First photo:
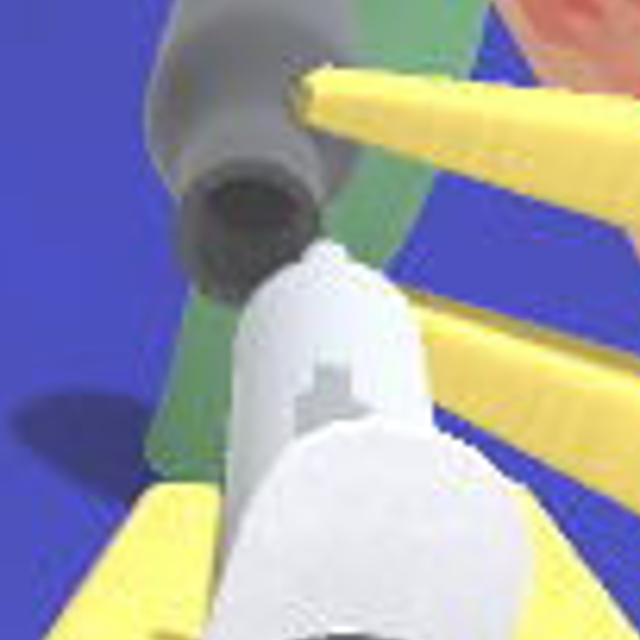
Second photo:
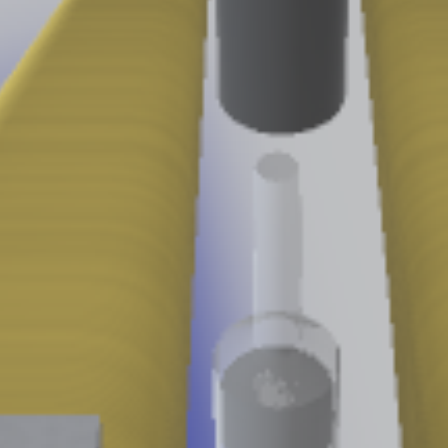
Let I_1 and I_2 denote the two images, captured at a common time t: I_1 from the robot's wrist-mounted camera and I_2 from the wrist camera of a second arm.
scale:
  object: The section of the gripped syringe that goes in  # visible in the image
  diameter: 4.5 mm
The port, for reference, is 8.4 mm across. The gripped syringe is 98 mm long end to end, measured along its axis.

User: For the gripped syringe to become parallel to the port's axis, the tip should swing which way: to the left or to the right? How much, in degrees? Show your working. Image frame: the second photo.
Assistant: Tip at (277, 166)
30 mm back along its center line: (277, 405)
If it were straight, that would be at (277, 405)
The difference has a component of 0.0 px to the right
At about 10.75 px/mm, that's 0.0 / 10.75 = 0.0 mm
Its rear end leans asin(0.0 / 30) = 0° that way
=> 0 deg
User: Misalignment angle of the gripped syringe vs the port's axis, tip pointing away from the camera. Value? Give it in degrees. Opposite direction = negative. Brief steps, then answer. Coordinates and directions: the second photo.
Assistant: Tip at (277, 166)
30 mm back along its center line: (277, 405)
If it were straight, that would be at (277, 405)
The difference has a component of 0.0 px further from the camera
At about 8.42 px/mm, that's 0.0 / 8.42 = 0.0 mm
Its rear end leans asin(0.0 / 30) = 0° that way
=> 0
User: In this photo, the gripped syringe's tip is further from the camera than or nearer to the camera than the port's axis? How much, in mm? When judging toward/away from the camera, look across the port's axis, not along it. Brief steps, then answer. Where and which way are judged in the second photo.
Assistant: The second photo: tip at (277, 166), port at (281, 91)
The first photo: tip at (325, 266), port at (248, 235)
Let g be the gap along the axis, d the offset away from the second photo's camera, and s the offset to the right in the second photo
s ≈ -0.3 mm
In the second photo it looks 6.3 mm out along the axis: 0.76 g - 0.65 d = 6.3
In the first photo it looks 5.6 mm across the axis (right is positive): -0.97 d - 0.25 s = 5.6
Solving: g = 3.4 mm, d = -5.7 mm
=> 5.7 mm nearer
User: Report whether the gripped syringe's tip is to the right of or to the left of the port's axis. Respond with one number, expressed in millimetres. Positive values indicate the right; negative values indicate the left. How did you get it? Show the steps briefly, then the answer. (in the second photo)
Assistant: Tip at (277, 166), port at (281, 91)
Gap along the axis ≈ 3.4 mm
Pushed straight in, it lands at (277, 136)
Its miss has a component of 3.9 px to the left
Scale that way ≈ 11.87 px/mm
Offset = 3.9 / 11.87 = 0.3 mm
=> -0.3
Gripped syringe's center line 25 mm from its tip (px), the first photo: (328, 354)
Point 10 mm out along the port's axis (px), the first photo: (246, 265)
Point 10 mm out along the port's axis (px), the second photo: (281, 178)
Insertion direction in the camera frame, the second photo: [0.00, -0.81, -0.58]
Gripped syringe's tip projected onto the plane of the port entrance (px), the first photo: (324, 255)
